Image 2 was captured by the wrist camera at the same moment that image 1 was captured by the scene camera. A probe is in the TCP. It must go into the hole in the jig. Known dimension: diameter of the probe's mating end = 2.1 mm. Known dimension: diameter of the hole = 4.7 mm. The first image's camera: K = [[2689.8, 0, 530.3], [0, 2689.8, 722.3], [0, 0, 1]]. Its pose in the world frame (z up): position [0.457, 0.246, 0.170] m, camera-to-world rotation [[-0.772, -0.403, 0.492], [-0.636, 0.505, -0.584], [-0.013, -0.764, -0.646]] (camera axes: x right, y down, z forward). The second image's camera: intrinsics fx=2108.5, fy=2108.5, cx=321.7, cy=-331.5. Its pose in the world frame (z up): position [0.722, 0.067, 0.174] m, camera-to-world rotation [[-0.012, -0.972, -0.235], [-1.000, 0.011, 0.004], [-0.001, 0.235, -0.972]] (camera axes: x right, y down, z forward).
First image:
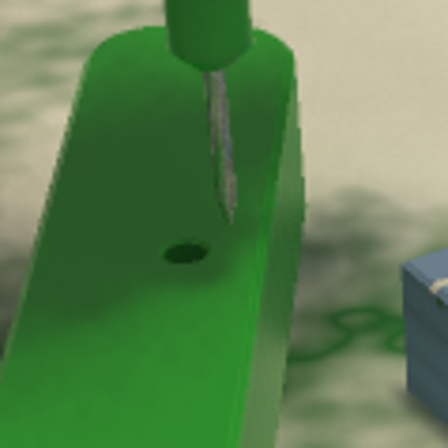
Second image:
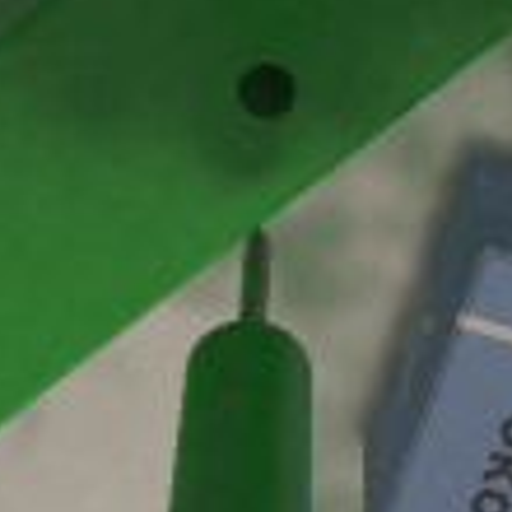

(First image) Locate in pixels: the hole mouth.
(184, 250)

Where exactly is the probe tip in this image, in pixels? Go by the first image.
(229, 223)

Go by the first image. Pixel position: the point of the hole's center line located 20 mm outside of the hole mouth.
(166, 81)

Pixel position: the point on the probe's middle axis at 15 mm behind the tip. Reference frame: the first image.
(215, 93)

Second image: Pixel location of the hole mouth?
(266, 93)

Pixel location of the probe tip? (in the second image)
(259, 226)

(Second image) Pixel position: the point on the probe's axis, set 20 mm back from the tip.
(249, 372)

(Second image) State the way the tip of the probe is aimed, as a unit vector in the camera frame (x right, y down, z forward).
[0.00, -0.23, 0.97]

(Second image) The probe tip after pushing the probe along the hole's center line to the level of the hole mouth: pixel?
(261, 187)

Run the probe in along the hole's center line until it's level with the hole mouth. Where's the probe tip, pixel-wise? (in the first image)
(234, 276)

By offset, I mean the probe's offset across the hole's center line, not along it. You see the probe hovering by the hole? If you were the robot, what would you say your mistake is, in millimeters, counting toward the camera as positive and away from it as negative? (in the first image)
+6.3 mm

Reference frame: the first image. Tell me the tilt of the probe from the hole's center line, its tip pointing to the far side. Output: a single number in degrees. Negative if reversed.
0

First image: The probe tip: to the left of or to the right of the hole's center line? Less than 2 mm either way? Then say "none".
right

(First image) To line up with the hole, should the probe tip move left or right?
left
